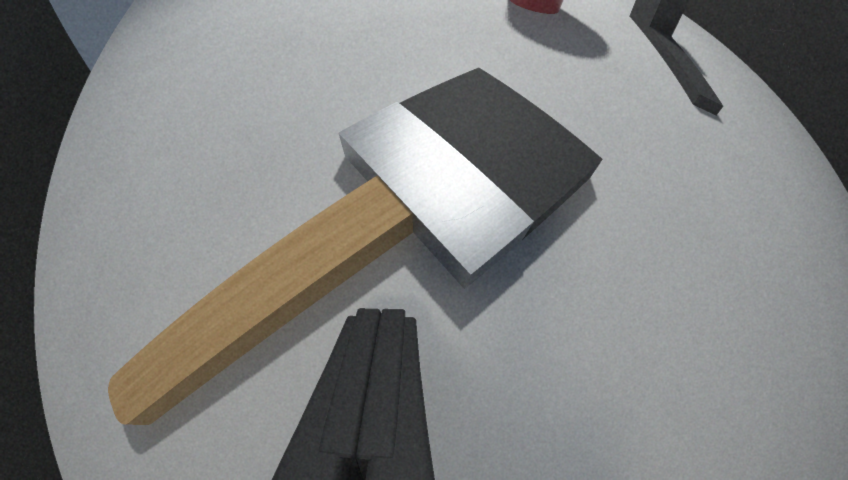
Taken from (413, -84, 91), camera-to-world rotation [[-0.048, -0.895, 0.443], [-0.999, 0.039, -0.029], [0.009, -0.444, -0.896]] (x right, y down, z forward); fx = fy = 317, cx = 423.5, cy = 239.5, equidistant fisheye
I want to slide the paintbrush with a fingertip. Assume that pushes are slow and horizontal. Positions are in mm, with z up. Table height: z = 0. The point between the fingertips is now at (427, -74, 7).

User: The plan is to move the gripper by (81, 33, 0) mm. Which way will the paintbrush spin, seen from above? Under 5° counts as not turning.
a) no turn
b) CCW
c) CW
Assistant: c

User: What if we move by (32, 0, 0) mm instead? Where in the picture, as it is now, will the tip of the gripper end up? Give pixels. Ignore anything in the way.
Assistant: (383, 225)

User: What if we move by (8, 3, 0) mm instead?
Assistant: (371, 304)
